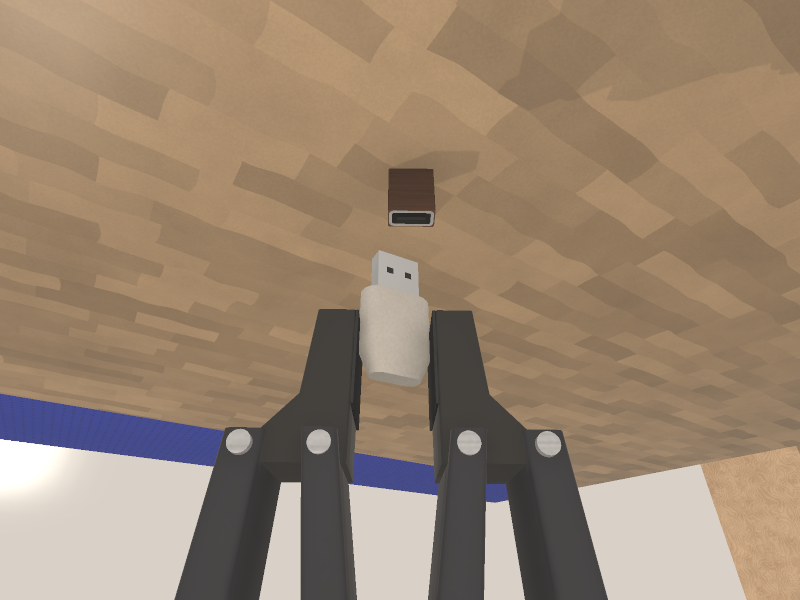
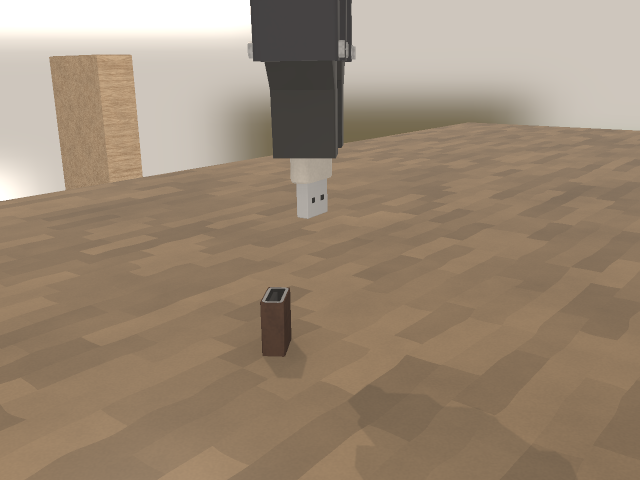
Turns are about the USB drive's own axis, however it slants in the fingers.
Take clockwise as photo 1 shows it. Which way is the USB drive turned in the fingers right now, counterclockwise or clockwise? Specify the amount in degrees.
Clockwise, 27 degrees
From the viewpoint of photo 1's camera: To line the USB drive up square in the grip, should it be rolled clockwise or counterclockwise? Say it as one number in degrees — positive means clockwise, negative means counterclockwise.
-27
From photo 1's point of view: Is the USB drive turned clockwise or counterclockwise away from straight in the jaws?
Clockwise
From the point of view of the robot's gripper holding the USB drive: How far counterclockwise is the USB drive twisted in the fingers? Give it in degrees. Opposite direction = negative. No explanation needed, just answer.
-27
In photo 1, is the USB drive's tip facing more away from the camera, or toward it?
Away
